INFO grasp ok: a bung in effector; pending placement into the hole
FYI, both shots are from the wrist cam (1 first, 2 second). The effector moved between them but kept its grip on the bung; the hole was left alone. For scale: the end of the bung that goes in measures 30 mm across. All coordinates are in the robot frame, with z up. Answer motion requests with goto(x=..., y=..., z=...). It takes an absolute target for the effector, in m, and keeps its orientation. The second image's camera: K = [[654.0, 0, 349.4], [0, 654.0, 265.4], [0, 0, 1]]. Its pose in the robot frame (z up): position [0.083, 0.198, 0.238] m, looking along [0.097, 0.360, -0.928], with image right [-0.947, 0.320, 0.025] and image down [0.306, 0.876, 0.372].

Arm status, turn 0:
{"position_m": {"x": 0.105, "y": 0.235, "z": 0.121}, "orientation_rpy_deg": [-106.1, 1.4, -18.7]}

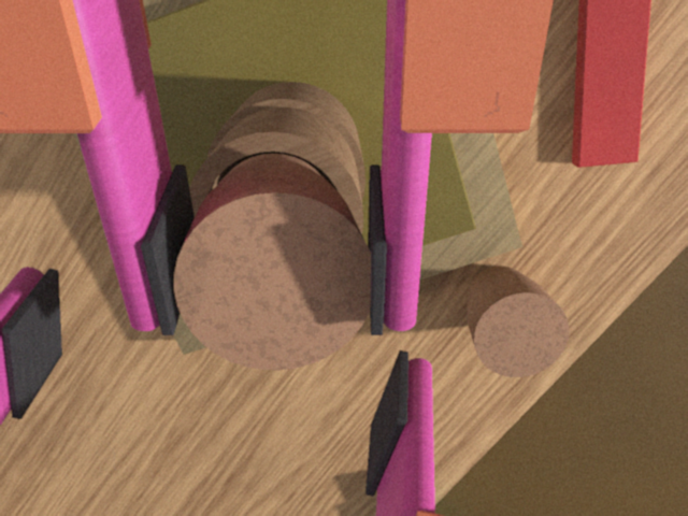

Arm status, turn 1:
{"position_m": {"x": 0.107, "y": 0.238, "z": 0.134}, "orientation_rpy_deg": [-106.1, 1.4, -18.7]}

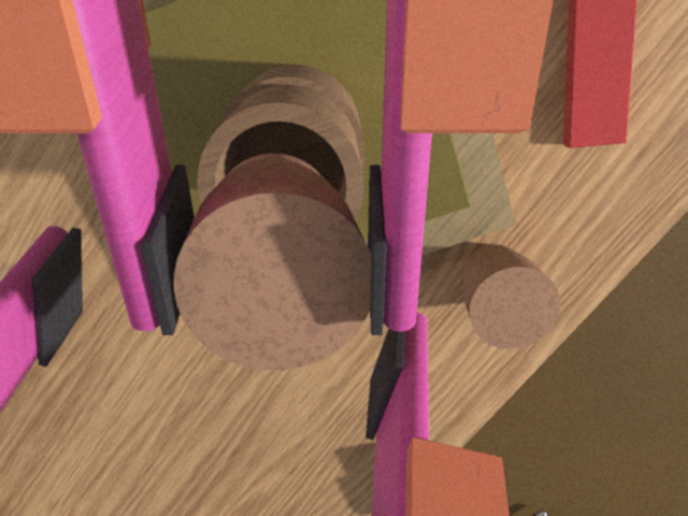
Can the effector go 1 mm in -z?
goto(x=0.107, y=0.238, z=0.133)

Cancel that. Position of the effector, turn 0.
{"x": 0.105, "y": 0.235, "z": 0.121}

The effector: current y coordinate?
0.238 m

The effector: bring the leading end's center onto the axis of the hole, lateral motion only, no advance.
goto(x=0.107, y=0.238, z=0.134)

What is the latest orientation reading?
[-106.1, 1.4, -18.7]
